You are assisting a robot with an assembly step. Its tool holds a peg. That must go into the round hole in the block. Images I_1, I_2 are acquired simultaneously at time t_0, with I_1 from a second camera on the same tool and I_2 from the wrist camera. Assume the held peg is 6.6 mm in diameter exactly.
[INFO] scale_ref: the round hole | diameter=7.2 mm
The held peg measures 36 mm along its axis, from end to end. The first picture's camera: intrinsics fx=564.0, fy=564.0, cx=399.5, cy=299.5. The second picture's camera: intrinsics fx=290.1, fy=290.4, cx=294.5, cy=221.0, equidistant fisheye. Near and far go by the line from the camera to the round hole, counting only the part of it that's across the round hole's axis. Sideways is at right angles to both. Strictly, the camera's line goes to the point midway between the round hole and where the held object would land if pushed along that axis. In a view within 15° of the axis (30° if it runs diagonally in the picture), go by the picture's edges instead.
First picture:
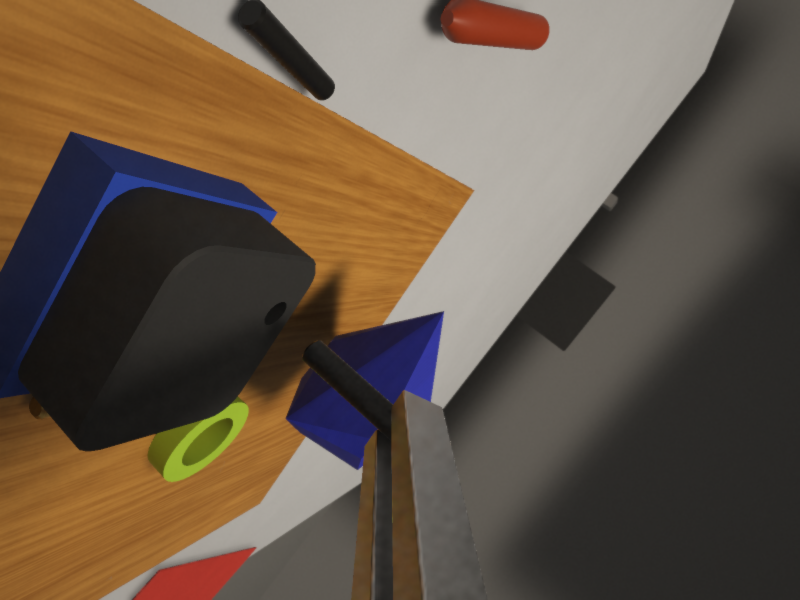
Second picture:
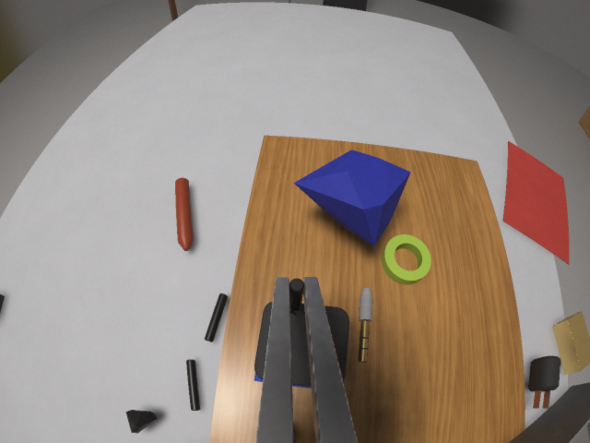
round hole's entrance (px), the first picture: (275, 313)
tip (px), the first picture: (310, 349)
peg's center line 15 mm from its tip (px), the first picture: (354, 388)
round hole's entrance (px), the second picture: (290, 315)
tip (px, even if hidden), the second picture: (295, 305)
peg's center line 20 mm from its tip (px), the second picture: (296, 295)
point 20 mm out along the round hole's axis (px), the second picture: (290, 307)
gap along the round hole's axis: 11.5 mm
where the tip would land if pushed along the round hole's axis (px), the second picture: (295, 310)
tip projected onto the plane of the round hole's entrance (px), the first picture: (278, 320)
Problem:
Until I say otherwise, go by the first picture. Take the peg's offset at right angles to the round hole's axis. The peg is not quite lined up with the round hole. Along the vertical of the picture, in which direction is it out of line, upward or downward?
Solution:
Downward
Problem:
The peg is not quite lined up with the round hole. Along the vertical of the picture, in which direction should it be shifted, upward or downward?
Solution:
Upward
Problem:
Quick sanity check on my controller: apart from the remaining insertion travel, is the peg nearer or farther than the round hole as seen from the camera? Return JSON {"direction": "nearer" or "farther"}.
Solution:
{"direction": "farther"}
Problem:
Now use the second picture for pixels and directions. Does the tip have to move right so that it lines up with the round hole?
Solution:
no
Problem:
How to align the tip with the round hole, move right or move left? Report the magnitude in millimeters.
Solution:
2.7 mm left
